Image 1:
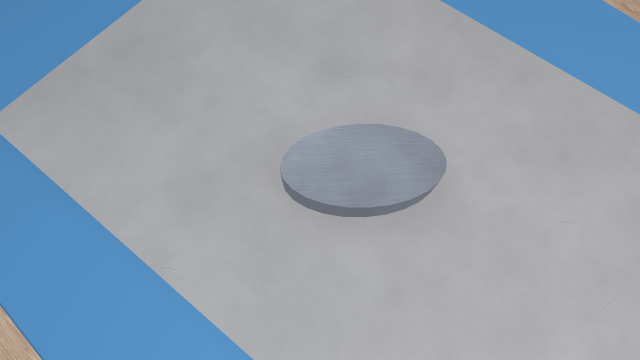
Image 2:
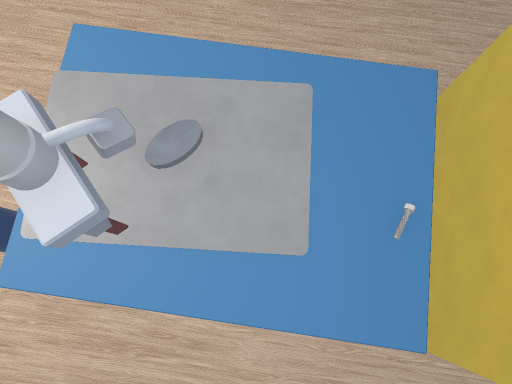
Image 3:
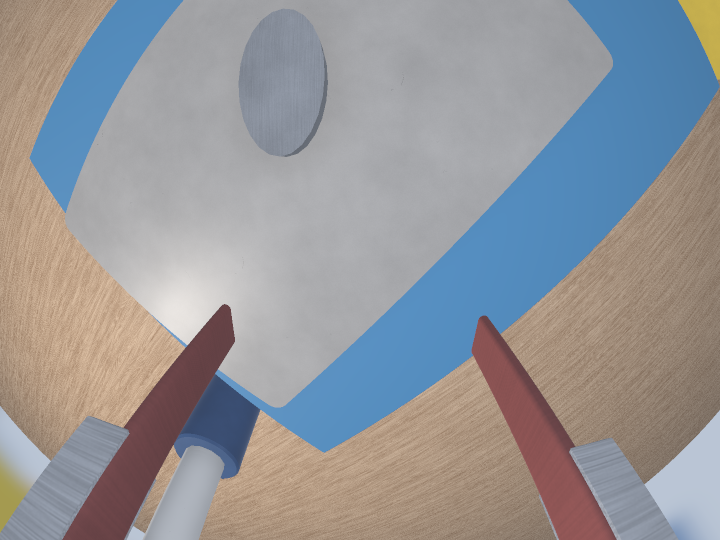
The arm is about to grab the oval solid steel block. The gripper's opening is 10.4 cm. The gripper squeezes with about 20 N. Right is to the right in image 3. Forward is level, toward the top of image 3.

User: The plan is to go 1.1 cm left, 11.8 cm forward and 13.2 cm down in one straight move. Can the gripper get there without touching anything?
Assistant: No.
